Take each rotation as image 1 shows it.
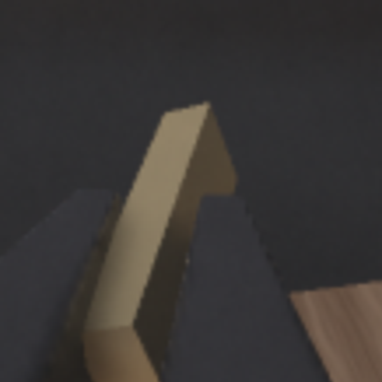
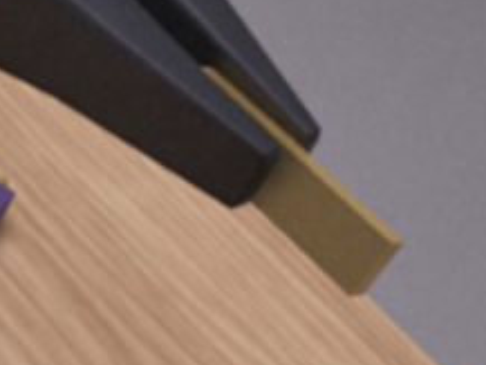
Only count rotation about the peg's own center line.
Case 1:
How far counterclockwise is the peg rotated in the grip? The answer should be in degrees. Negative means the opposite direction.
18
